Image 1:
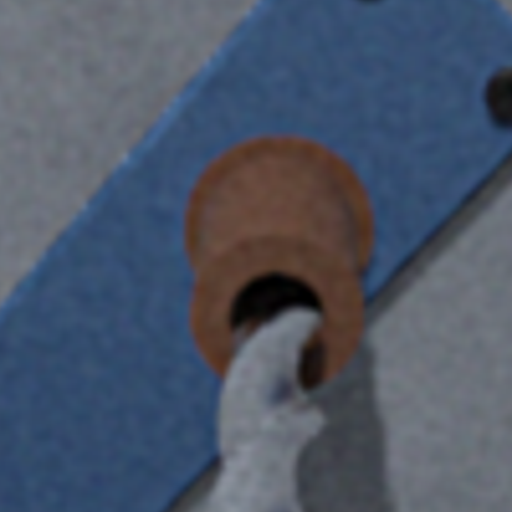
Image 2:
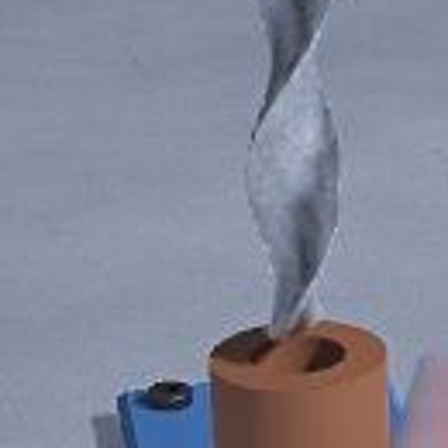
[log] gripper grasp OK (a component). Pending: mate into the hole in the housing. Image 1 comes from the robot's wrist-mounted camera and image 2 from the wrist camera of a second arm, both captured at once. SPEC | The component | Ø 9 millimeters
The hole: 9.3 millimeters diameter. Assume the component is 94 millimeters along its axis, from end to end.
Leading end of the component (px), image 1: (277, 331)
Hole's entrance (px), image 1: (276, 317)
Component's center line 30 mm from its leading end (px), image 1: (268, 467)
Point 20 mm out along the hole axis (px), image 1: (274, 405)
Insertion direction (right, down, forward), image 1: [0.04, -0.48, 0.88]
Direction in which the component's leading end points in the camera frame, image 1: [0.06, -0.45, 0.89]
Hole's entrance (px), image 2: (297, 354)
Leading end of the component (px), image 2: (295, 321)
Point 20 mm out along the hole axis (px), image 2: (288, 153)
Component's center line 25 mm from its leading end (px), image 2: (291, 66)
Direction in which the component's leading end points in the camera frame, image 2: [-0.01, 0.96, 0.28]
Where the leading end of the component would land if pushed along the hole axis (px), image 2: (296, 354)
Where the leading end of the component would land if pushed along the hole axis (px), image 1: (277, 318)
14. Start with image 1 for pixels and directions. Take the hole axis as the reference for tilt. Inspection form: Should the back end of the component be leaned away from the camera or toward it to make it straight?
The back end should be leaned 2° away from the camera.
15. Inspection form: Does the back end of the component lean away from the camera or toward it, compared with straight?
The back end leans 2° toward the camera.
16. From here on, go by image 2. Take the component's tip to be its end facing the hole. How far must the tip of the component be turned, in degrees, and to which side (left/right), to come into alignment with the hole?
2 degrees, right
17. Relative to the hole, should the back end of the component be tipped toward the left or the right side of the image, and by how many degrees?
Toward the left side, 2 degrees
